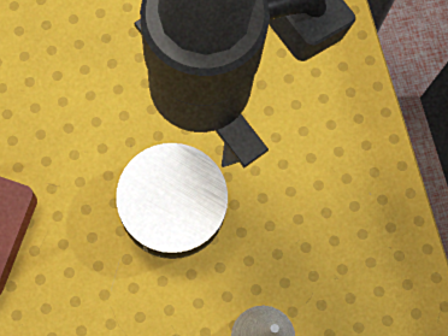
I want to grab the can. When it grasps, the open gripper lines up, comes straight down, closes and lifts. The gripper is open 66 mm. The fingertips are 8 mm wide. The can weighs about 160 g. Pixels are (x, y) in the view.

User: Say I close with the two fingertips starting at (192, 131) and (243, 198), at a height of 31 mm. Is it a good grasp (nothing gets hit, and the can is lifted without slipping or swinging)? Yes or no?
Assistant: No
